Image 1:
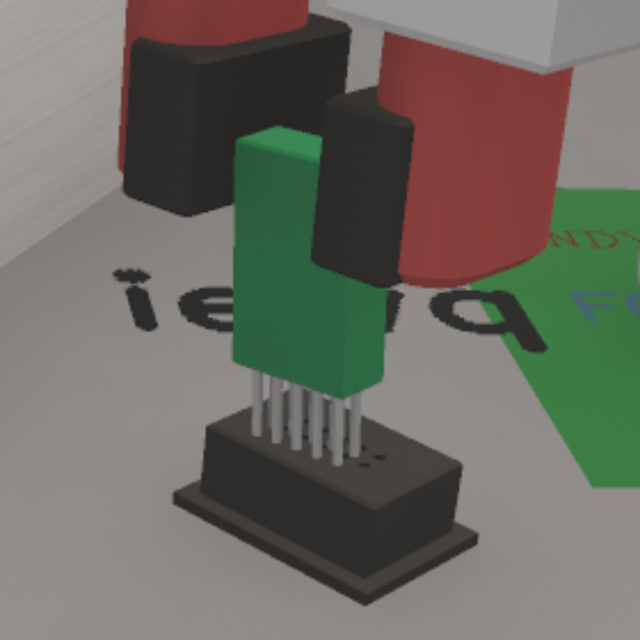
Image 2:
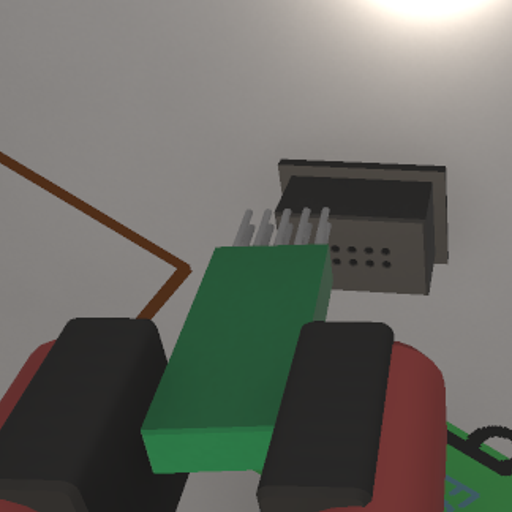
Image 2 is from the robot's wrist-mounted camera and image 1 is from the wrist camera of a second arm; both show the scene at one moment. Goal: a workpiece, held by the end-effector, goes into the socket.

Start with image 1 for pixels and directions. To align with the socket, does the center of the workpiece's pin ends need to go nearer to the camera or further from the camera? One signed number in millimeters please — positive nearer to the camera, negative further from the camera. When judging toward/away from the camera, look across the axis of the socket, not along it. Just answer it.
-14.2

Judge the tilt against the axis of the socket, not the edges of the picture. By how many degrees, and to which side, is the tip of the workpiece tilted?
5° to the right

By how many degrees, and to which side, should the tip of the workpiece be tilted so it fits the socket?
5° to the left

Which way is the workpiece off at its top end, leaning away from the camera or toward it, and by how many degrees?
Away from the camera, 4°

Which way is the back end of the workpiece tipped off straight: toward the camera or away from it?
The back end is tipped away from the camera.

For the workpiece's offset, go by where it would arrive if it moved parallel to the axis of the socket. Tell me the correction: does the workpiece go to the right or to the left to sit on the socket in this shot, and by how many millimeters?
To the right, 2.9 millimeters

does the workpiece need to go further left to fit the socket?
no

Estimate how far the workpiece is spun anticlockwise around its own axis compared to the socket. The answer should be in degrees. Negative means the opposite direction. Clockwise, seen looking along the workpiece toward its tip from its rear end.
0
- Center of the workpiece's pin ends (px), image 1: (304, 444)
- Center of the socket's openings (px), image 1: (334, 441)
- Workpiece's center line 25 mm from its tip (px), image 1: (311, 198)
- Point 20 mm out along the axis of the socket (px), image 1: (357, 265)
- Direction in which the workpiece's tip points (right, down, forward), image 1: [0.01, 0.91, 0.42]
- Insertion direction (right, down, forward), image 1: [-0.07, 0.87, 0.49]
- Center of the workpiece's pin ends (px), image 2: (288, 218)
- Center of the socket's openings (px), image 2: (352, 256)
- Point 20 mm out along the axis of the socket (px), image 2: (314, 382)
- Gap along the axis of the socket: 6.7 mm
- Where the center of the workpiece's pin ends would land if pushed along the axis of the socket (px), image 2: (303, 184)
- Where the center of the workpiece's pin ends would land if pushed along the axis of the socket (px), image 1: (297, 504)

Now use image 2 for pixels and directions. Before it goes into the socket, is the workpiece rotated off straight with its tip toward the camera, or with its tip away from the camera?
It's rotated with its tip away from the camera.
